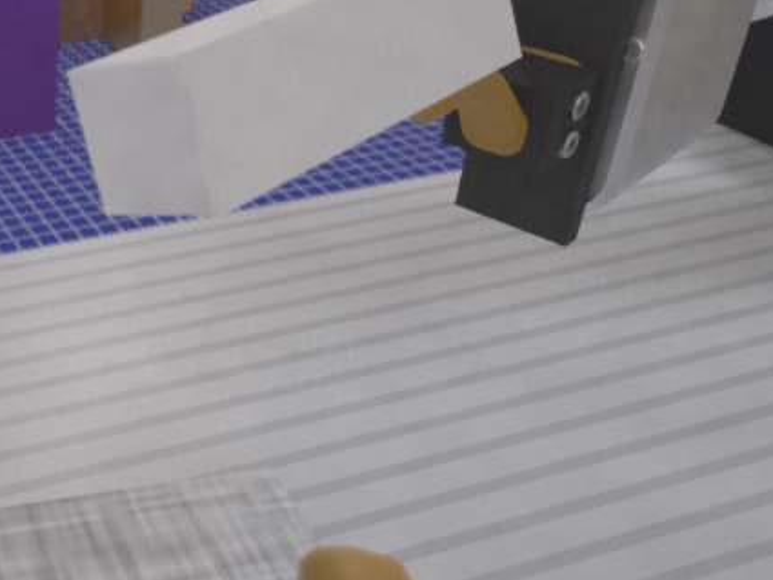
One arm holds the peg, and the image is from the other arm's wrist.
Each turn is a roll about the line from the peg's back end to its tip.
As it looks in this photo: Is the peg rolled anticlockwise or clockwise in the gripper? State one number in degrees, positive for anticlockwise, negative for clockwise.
23

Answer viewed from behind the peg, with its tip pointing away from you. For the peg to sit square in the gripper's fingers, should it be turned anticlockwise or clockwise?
anticlockwise

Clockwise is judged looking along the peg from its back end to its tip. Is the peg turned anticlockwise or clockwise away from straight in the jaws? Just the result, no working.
clockwise

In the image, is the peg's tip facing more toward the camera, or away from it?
toward

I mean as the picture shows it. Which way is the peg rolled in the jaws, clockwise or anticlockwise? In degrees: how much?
anticlockwise, 23 degrees
